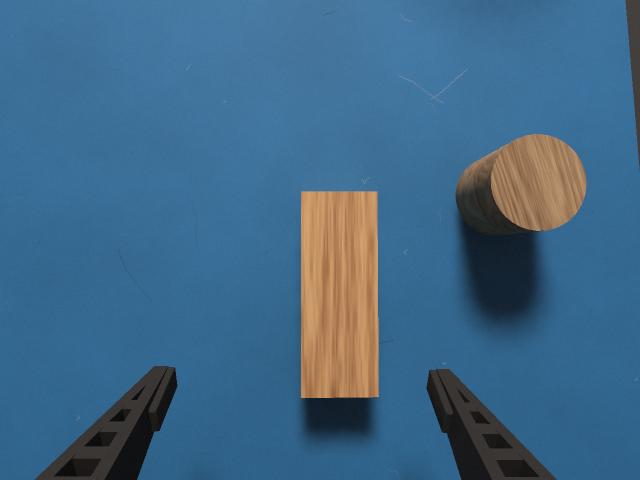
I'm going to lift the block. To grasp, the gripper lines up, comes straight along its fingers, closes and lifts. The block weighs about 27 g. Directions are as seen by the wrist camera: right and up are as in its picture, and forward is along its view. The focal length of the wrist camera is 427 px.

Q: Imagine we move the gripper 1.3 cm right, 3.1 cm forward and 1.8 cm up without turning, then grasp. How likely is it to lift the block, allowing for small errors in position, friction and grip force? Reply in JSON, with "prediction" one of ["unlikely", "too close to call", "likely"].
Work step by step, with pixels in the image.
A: Open fingertips: [237, 303] and [439, 306]
Their height above the table: 1.7 cm
Way in: clear.
The fingers overlap it by 0.5 cm from their tips.
Width at the pads: 2.9 cm
Once gripped, the pads press on it head-on.
Weight: about 27 g
Center of mass: [337, 291]
The pads can hold that.
Answer: {"prediction": "likely"}

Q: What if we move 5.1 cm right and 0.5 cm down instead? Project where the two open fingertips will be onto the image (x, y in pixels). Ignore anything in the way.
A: [342, 393] and [589, 395]

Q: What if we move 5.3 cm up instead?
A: [176, 204] and [427, 210]
